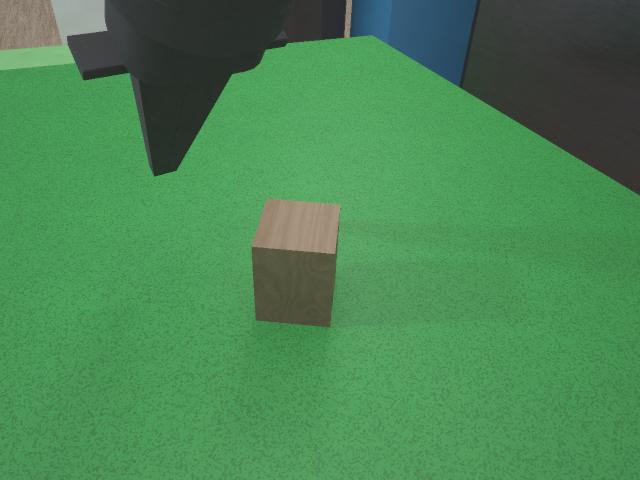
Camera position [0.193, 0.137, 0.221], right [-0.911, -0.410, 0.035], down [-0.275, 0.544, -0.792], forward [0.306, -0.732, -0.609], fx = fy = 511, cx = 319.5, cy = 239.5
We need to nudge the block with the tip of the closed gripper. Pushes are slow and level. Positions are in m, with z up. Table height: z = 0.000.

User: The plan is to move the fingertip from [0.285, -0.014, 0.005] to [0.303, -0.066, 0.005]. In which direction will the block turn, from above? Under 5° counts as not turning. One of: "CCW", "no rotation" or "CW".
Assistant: CW

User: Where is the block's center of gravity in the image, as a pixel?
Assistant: [298, 262]
